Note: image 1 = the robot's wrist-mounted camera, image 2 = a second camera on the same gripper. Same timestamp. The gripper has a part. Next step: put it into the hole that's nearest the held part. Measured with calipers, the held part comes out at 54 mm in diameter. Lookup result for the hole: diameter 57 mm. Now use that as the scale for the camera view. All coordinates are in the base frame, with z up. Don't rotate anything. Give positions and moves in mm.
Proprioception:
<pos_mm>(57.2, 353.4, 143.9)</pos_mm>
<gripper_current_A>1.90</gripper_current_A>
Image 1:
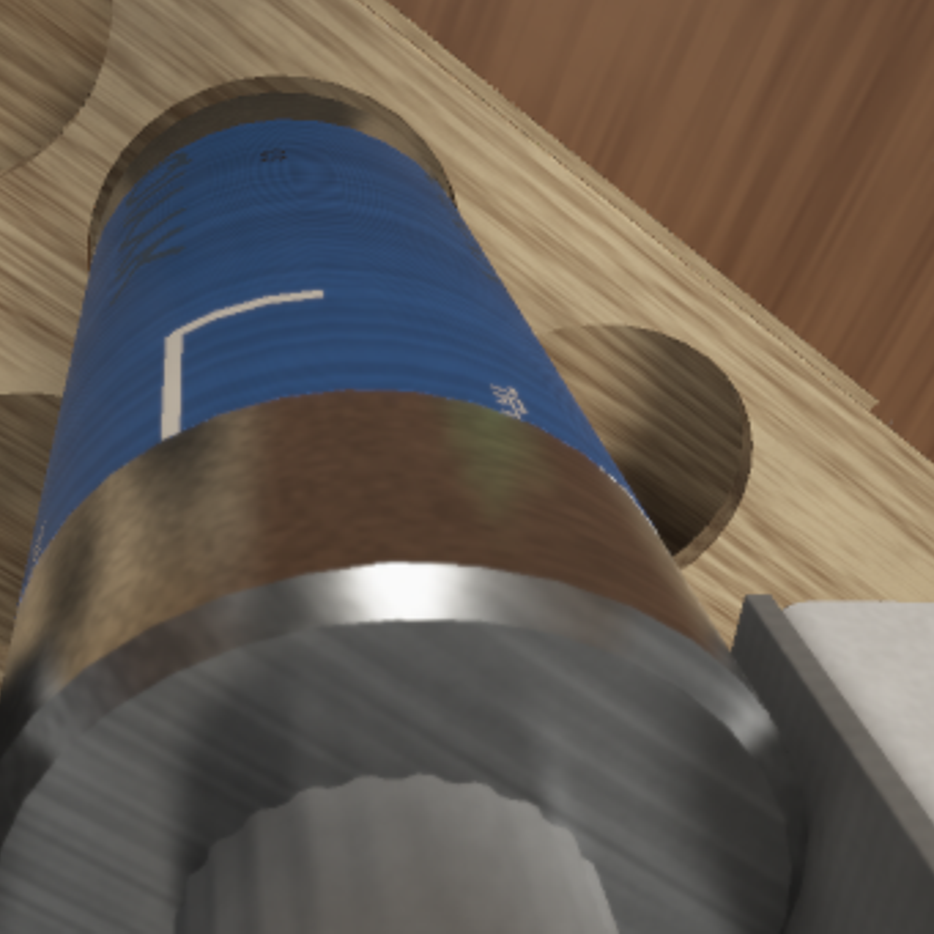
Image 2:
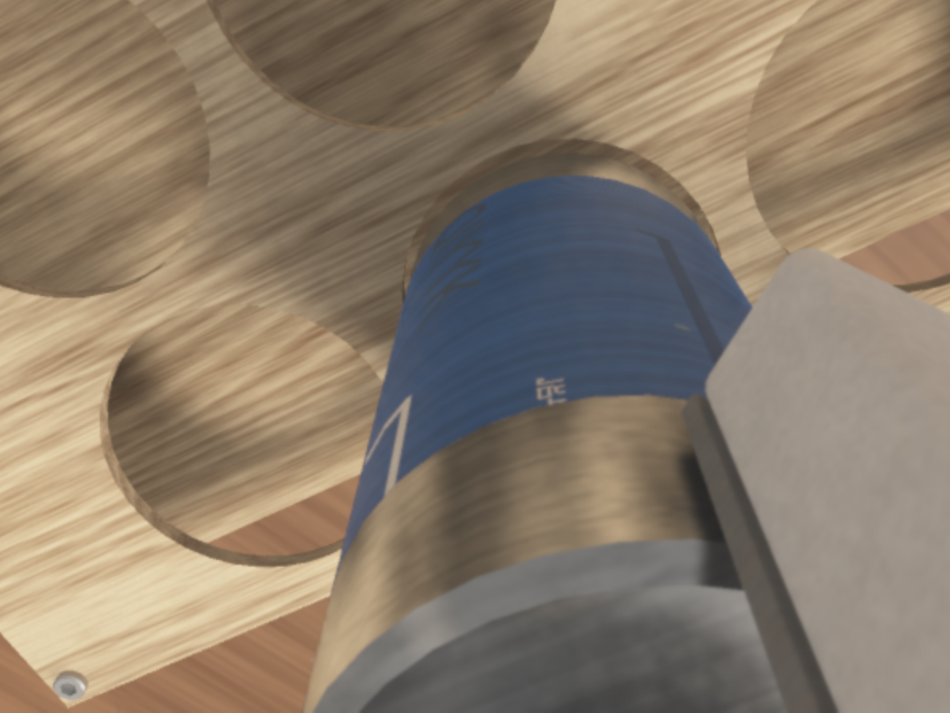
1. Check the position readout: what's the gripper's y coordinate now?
353.4 mm
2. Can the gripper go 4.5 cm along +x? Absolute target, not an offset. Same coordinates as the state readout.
(102.2, 353.4, 143.9)
